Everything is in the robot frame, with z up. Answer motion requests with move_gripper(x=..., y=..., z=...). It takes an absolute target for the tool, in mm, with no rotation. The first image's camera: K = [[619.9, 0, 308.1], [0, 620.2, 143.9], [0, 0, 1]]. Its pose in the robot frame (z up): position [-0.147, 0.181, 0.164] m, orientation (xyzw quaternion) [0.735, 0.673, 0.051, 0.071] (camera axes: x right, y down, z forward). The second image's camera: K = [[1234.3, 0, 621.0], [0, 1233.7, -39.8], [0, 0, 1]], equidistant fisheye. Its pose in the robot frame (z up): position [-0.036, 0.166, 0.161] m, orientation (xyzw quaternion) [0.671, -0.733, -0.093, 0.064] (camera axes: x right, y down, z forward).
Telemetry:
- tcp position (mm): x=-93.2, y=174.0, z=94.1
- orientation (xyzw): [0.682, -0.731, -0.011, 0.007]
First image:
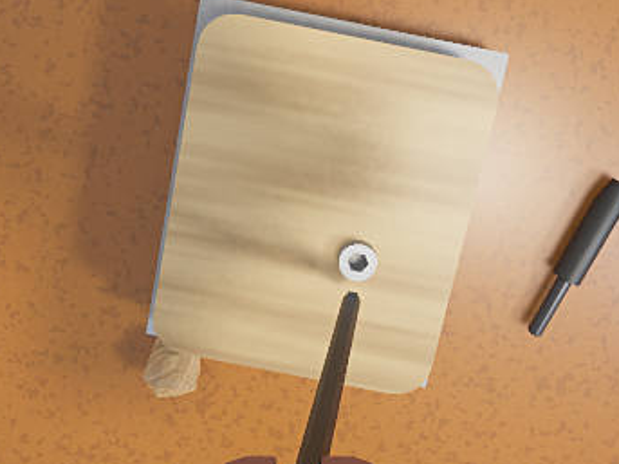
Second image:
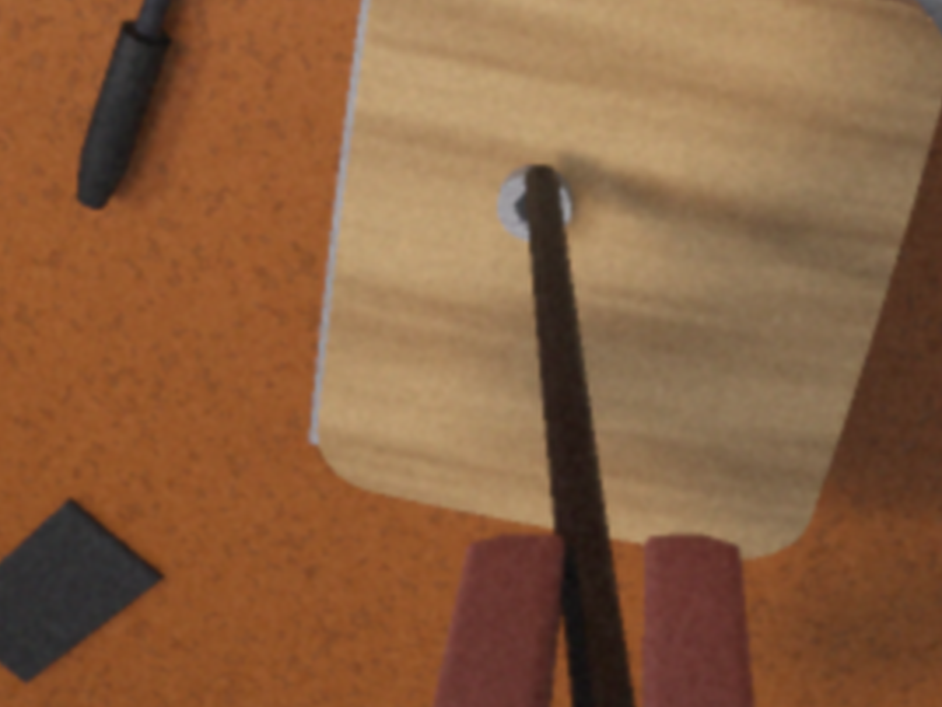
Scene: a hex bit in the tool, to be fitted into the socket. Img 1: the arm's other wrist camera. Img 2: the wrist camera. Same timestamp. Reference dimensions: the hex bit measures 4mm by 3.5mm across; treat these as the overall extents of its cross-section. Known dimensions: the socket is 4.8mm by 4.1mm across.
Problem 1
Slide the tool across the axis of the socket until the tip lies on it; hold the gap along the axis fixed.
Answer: move_gripper(x=-99.4, y=176.1, z=94.1)
